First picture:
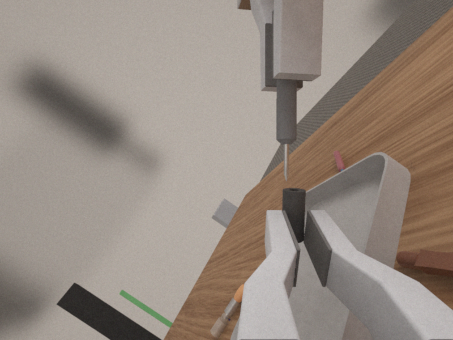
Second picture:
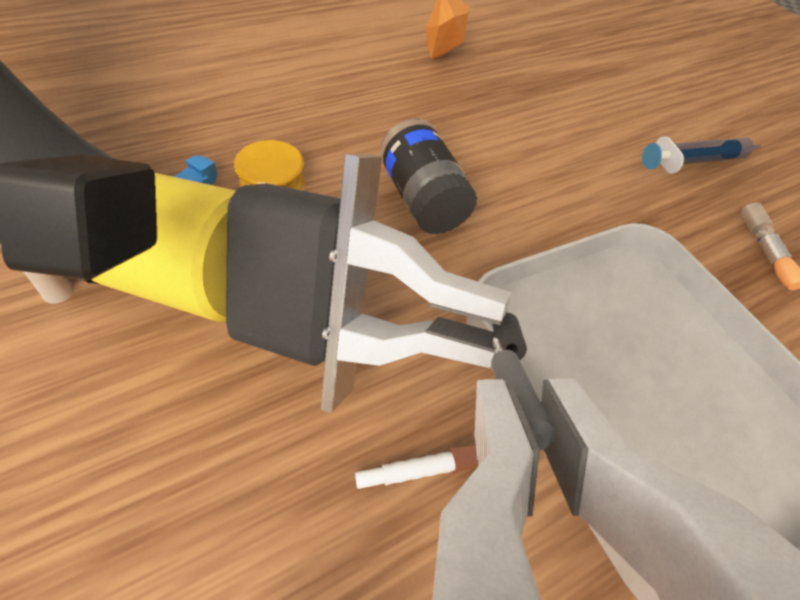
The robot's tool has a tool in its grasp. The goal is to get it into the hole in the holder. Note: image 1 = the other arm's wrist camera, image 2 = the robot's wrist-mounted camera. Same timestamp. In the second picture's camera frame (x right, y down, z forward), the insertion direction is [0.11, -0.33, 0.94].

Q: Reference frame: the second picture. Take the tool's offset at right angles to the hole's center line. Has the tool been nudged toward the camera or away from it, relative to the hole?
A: Toward it

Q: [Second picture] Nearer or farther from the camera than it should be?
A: nearer

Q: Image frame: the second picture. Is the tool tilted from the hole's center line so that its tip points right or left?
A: Left

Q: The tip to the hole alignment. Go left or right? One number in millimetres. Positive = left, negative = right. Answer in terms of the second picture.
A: -5.2

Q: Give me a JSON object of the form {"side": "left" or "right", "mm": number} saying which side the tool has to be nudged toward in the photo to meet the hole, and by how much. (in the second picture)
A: {"side": "right", "mm": 5.2}

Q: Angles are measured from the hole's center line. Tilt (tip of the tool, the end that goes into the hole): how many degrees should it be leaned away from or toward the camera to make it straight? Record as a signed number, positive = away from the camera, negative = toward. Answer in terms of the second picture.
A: 2.6°

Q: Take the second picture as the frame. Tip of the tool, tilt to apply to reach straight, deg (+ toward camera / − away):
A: -2.6°
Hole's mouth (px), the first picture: (294, 190)
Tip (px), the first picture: (286, 181)
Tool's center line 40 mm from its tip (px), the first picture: (286, 88)
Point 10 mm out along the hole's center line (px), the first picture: (294, 168)
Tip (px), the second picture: (493, 337)
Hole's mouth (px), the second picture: (511, 349)
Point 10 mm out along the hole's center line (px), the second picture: (515, 361)
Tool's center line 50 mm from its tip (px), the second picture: (531, 423)
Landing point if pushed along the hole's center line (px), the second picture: (492, 331)
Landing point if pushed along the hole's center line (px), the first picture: (286, 193)

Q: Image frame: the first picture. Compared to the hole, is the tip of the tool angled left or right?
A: Right.

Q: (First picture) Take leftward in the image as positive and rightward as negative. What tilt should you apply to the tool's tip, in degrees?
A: 1.6°

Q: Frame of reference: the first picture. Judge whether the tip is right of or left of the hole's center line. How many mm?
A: Left, 3.5 mm

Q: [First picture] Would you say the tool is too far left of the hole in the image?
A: Yes
